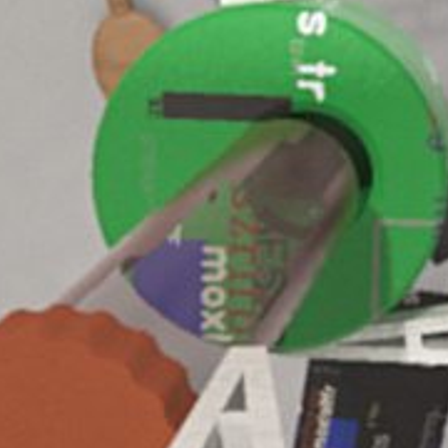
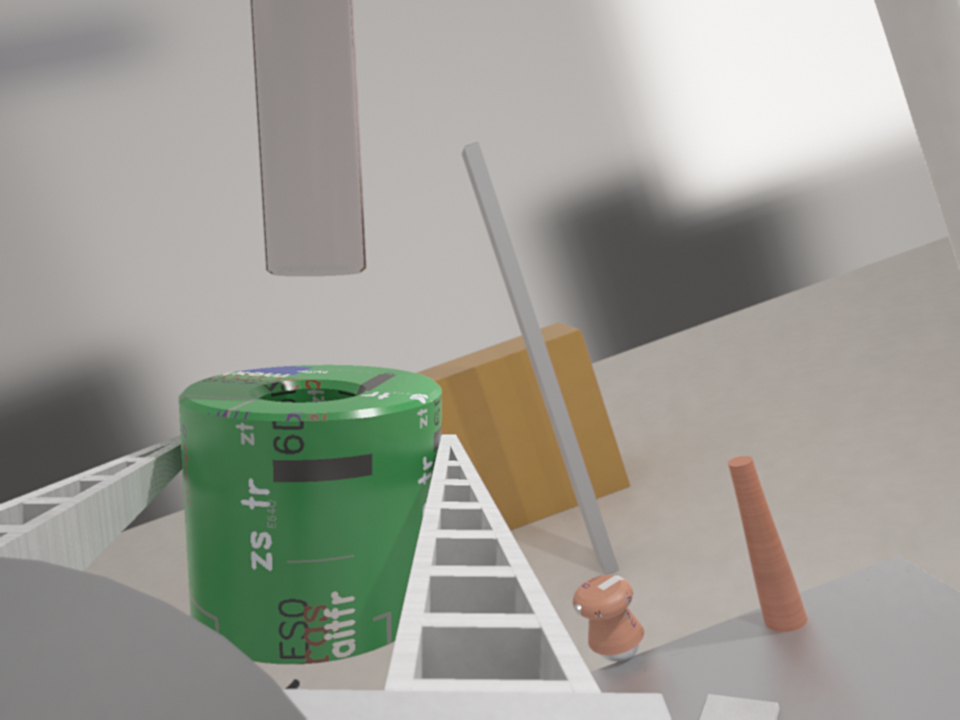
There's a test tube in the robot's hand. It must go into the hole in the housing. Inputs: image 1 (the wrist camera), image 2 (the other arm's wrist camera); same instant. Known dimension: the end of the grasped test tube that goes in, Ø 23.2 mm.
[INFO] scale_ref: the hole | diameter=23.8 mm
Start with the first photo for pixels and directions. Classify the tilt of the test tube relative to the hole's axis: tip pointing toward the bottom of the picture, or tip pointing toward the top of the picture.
Up
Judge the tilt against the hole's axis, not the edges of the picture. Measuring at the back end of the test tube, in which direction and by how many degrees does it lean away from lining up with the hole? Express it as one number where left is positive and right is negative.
+5°
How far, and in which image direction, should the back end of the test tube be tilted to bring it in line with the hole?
5° to the right
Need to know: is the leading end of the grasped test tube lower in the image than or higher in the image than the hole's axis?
Higher
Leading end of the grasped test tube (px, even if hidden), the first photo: (288, 188)
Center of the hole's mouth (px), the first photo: (306, 178)
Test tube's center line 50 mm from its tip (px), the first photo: (214, 275)
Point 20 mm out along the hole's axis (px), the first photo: (294, 196)
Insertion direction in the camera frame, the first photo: [-0.03, -0.15, 0.99]
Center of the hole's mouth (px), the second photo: (308, 390)
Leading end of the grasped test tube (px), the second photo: (317, 273)
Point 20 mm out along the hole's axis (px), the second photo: (306, 308)
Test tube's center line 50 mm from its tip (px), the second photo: (305, 55)
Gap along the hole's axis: 28.3 mm
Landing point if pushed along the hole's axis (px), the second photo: (319, 390)
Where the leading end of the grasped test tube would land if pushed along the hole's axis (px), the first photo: (305, 162)
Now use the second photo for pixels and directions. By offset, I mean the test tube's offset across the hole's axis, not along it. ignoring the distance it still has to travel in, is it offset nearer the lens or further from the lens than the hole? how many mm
nearer the lens, 0.9 mm
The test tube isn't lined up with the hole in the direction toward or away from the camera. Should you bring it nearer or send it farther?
Farther
